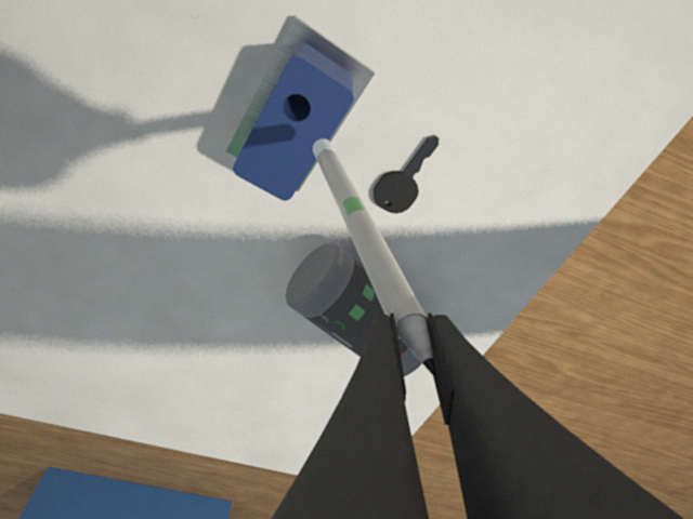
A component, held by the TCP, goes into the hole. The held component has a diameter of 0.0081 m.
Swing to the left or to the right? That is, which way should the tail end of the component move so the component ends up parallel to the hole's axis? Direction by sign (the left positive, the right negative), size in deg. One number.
13
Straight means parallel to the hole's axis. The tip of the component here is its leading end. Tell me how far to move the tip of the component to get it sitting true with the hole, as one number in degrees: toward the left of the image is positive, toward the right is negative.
-13°
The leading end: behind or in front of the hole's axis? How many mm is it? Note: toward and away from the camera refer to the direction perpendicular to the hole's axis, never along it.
6.1 mm behind
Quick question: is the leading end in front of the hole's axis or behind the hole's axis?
Behind
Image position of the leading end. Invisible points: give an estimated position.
(322, 147)
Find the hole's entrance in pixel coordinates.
(296, 108)
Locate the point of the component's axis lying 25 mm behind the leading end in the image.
(334, 173)
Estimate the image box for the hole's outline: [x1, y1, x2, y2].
[283, 93, 310, 121]
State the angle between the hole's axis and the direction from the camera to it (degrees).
18
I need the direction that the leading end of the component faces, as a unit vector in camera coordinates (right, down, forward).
[-0.23, -0.58, 0.78]
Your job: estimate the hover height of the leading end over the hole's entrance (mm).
22.2
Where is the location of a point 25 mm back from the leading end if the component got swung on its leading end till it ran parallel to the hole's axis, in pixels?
(318, 173)
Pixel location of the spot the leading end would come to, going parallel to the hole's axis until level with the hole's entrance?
(324, 128)
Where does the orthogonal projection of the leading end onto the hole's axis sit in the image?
(291, 125)
